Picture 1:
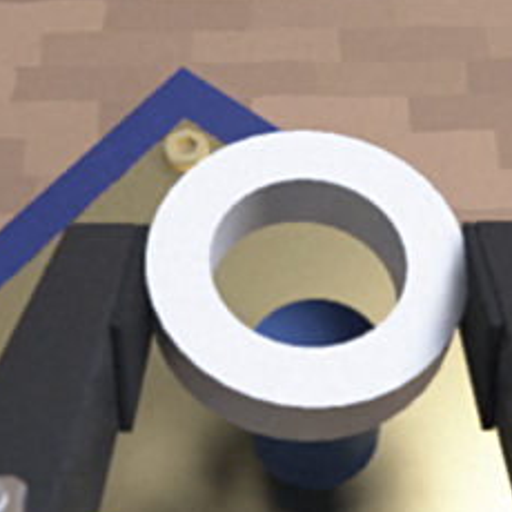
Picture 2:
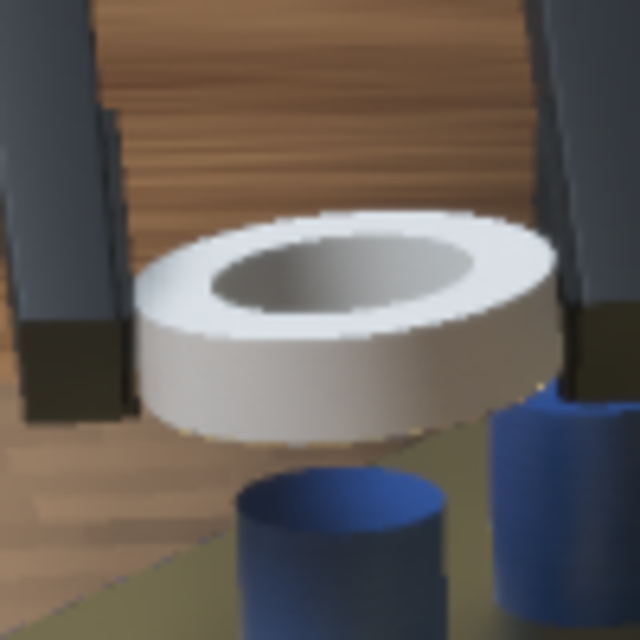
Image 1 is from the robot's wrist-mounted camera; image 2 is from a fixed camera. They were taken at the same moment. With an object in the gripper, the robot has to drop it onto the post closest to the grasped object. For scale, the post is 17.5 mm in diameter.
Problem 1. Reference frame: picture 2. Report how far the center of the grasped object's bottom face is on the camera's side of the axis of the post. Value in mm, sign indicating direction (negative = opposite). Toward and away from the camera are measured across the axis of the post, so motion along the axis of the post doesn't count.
1.8
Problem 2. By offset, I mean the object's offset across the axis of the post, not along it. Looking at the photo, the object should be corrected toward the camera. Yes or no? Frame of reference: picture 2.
No
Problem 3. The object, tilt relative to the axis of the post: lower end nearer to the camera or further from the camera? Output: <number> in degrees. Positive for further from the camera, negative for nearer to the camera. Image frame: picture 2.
0.1
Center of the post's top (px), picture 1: (315, 360)
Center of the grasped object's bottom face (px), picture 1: (302, 301)
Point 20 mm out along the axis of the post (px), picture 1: (316, 273)
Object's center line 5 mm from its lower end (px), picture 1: (305, 278)
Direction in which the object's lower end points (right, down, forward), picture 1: [-0.06, 0.51, 0.86]
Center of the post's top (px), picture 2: (339, 499)
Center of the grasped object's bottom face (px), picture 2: (354, 377)
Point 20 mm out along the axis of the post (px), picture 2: (329, 266)
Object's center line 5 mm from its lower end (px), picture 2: (347, 319)
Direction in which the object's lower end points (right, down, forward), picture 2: [0.05, 0.88, 0.47]
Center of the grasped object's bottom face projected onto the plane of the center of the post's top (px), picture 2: (359, 505)
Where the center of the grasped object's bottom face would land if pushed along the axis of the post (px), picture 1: (303, 346)
